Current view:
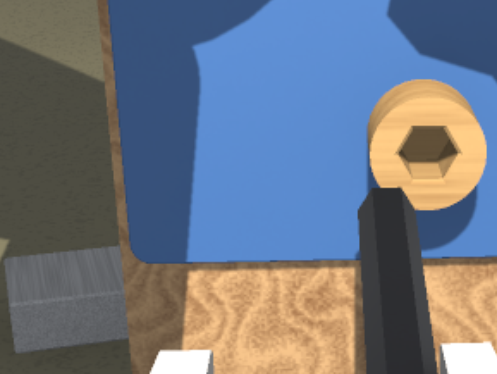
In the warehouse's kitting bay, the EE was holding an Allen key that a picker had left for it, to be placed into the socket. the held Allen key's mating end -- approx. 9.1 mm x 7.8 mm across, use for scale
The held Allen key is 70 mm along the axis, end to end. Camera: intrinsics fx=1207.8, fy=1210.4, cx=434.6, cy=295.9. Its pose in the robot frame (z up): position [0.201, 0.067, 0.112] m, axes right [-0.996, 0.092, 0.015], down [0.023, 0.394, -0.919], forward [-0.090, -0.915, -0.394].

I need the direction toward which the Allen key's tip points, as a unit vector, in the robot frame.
[-0.01, -0.99, 0.15]
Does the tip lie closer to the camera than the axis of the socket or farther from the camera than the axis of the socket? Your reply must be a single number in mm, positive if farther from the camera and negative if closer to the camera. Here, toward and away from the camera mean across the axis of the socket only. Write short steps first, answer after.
Tip at x=386, y=208, socket at x=428, y=154
Gap along the axis ≈ 0.7 mm
Pushed straight in, it lands at x=386, y=206
Its miss has a component of 41.2 px farther from the camera
Scale that way ≈ 6.09 px/mm
Offset = 41.2 / 6.09 = 6.8 mm
=> 6.8
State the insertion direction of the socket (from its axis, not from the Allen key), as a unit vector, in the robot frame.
[0.00, -1.00, 0.00]
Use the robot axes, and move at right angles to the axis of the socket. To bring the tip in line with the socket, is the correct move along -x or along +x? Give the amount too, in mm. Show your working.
Move right ≈ 8.3 mm, along [-0.98, 0.00, 0.22]
Move farther from the camera ≈ -6.8 mm, along [-0.22, 0.00, -0.98]
x: 8.3 × -0.98 + -6.8 × -0.22 = -6.6 mm
=> 6.6 mm -x
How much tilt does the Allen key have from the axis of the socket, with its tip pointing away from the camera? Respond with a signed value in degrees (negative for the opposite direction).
-9
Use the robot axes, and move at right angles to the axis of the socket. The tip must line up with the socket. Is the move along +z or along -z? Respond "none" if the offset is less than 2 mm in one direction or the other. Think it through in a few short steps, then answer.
Move right ≈ 8.3 mm, along [-0.98, 0.00, 0.22]
Move farther from the camera ≈ -6.8 mm, along [-0.22, 0.00, -0.98]
z: 8.3 × 0.22 + -6.8 × -0.98 = 8.5 mm
=> +z
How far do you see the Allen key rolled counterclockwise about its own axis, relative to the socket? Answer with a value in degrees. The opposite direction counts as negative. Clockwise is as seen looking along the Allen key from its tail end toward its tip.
0
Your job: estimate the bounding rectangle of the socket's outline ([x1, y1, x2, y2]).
[400, 128, 457, 180]
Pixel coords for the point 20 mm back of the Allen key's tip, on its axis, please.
x=392, y=273
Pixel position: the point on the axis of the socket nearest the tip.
x=428, y=156
